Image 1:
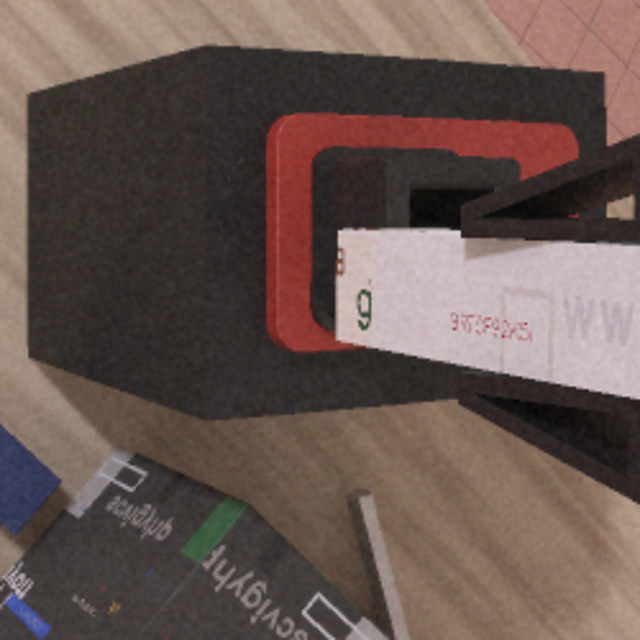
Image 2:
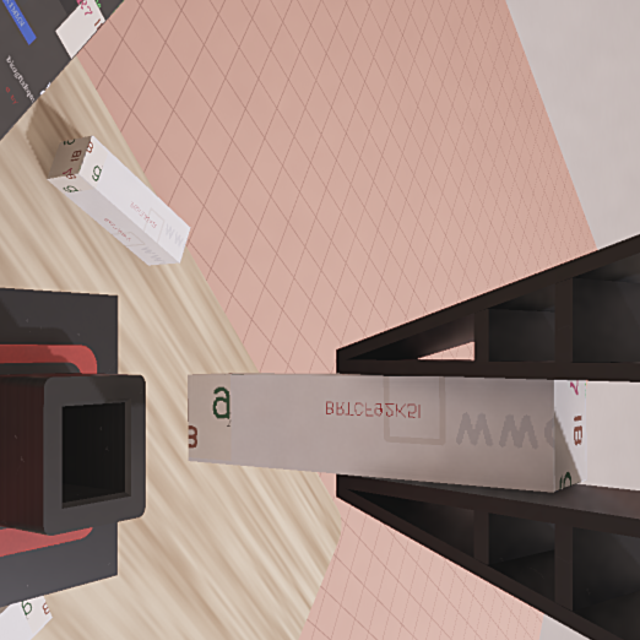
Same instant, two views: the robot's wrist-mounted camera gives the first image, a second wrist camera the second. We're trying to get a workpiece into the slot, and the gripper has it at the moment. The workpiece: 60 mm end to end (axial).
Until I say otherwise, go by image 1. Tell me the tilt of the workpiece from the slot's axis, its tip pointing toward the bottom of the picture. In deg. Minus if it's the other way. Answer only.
-1
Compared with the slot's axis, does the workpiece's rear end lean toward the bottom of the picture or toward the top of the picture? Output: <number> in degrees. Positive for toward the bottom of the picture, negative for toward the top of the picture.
+1
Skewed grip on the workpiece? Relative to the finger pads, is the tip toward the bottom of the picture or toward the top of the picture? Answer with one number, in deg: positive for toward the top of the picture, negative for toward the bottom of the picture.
+1
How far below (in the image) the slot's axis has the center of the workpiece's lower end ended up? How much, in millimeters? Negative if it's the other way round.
+6.9
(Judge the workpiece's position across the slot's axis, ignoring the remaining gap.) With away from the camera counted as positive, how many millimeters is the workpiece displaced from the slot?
-19.4 mm
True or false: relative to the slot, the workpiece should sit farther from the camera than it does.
True
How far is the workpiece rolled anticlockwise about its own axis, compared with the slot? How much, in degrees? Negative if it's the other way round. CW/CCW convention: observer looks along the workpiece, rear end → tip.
0
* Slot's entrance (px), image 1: [456, 240]
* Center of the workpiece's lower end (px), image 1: [382, 283]
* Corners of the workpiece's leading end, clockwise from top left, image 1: [336, 229], [427, 228], [425, 334], [335, 340]
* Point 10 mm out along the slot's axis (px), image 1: [496, 241]
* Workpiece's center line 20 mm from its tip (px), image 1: [468, 293]
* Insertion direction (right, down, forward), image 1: [-0.39, 0.00, 0.92]
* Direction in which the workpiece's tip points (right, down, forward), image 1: [-0.39, -0.01, 0.92]
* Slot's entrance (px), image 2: [97, 451]
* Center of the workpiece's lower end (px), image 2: [212, 415]
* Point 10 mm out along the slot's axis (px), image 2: [143, 455]
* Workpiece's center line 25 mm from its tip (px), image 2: [339, 421]
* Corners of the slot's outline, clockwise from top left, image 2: [65, 406], [128, 402], [128, 492], [65, 503]
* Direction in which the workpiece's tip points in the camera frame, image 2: [-0.75, 0.01, 0.67]
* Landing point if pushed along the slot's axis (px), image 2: [170, 412]
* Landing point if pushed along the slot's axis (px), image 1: [346, 280]
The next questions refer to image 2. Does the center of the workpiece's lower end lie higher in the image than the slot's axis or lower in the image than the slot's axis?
Higher
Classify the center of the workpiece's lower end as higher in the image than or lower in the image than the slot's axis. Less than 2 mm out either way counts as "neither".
Higher
